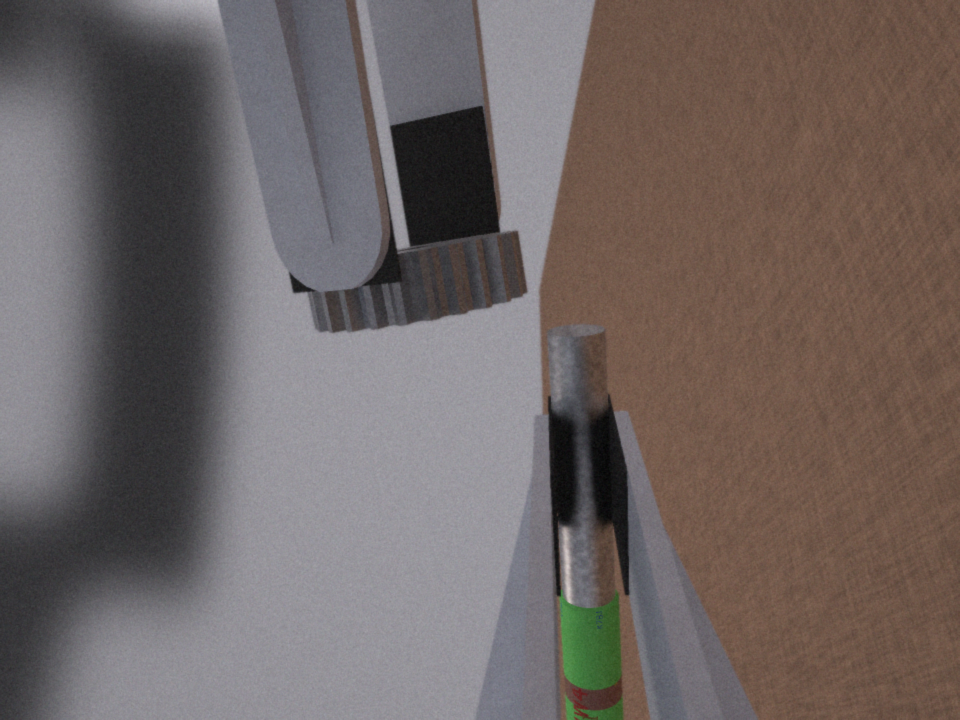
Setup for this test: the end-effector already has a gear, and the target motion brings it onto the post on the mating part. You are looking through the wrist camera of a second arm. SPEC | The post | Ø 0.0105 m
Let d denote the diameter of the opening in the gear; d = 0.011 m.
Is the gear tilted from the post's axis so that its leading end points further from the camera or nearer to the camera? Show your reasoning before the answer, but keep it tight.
If it were straight, the gear would be seen about 80° from end-on
It's seen about 84° from end-on
Its back end leans 84 - 80 = 4° further from the camera, so its leading end points nearer to the camera
So: nearer
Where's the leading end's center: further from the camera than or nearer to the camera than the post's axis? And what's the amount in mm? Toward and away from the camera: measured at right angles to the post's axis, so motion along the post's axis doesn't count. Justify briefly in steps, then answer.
Leading end at (422, 308), post at (576, 330)
Gap along the axis ≈ 3.4 mm
Pushed straight on, it lands at (423, 325)
Its miss has a component of 16.7 px further from the camera
Scale that way ≈ 1.03 px/mm
Offset = 16.7 / 1.03 = 16.2 mm
So: 16.2 mm further
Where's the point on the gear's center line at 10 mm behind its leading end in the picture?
(413, 260)
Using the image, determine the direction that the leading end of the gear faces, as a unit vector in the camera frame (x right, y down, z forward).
[0.17, 0.97, 0.19]
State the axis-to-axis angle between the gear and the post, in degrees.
6
